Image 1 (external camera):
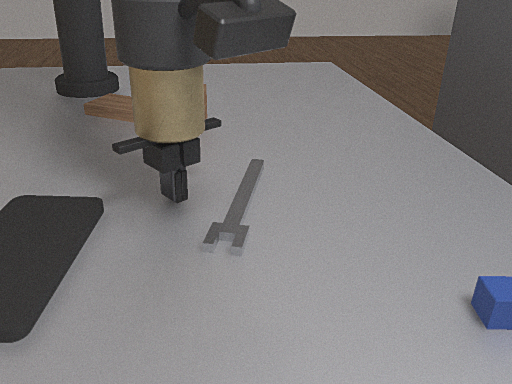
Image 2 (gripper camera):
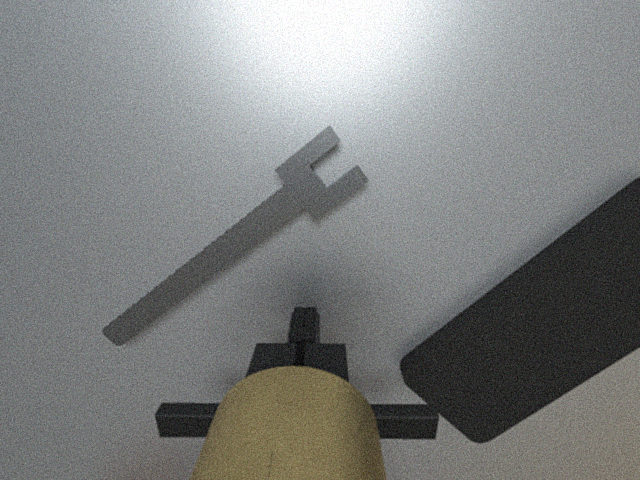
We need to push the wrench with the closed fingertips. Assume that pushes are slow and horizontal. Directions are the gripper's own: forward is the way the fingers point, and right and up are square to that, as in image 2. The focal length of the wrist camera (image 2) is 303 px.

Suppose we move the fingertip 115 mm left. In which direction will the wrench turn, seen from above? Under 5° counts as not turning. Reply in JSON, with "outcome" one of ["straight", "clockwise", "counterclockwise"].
{"outcome": "clockwise"}
